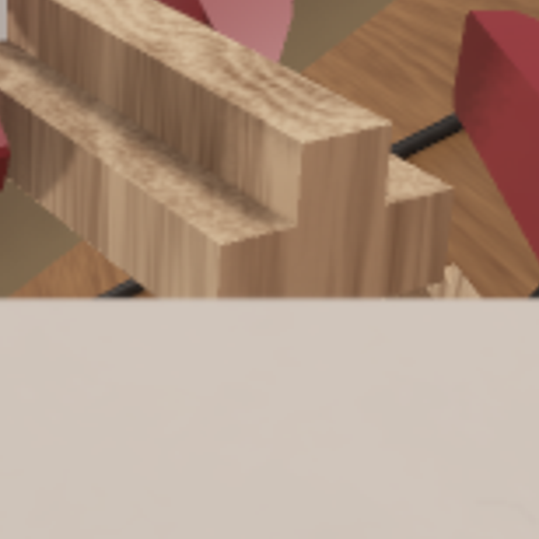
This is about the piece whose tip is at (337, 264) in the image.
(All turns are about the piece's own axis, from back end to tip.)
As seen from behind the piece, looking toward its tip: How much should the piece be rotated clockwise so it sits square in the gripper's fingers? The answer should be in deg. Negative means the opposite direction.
5
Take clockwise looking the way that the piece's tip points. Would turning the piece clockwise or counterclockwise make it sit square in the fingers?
Clockwise
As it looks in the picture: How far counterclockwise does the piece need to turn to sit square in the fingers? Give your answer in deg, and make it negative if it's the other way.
5
